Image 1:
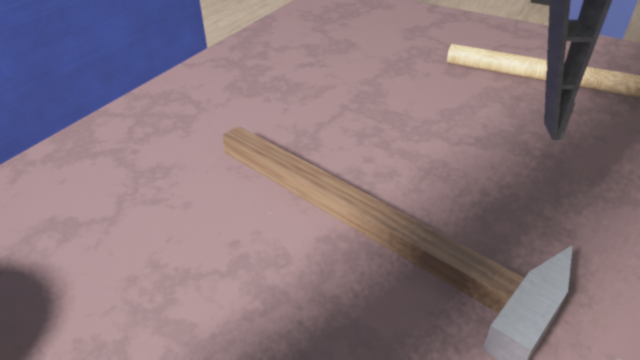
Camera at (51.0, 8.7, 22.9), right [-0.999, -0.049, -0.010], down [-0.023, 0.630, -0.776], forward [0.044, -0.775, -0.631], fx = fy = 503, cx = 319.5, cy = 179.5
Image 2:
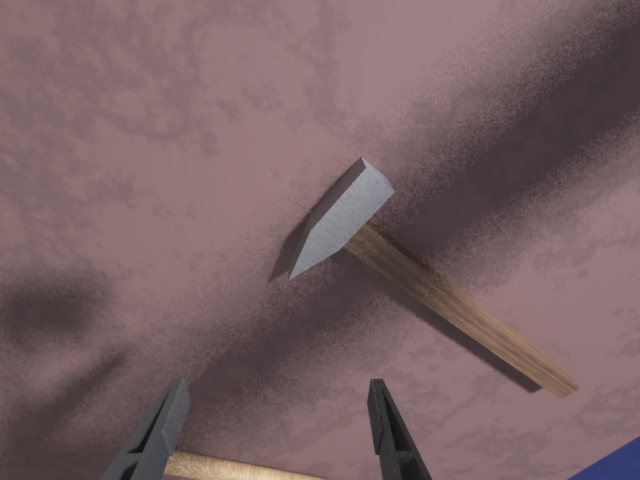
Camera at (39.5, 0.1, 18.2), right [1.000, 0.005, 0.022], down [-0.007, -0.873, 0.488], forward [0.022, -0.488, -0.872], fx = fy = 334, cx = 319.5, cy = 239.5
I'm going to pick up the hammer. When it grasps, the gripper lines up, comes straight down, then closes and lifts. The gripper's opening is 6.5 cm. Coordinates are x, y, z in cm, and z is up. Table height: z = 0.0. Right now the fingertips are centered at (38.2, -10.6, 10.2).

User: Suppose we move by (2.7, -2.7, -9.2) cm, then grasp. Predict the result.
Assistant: The fingers miss it, and close on air.
